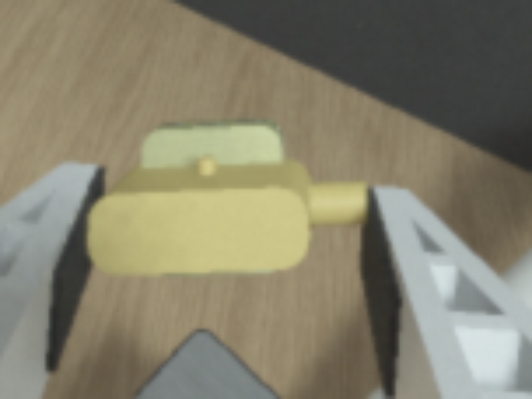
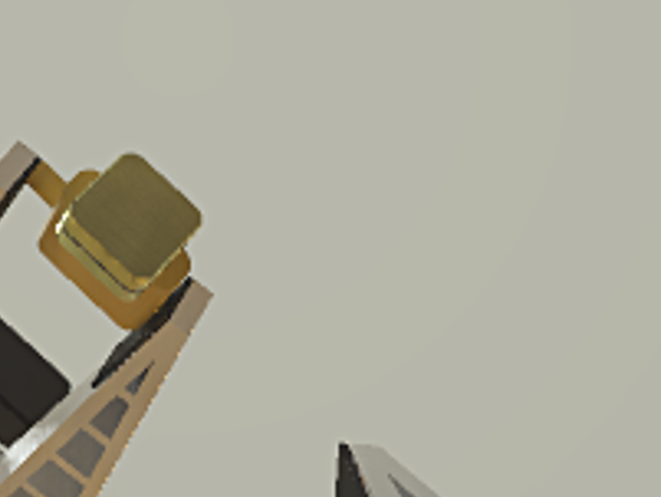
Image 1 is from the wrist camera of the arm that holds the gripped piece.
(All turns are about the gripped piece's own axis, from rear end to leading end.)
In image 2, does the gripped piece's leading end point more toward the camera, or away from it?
toward

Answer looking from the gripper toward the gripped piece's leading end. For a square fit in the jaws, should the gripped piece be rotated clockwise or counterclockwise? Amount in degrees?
clockwise, 7°
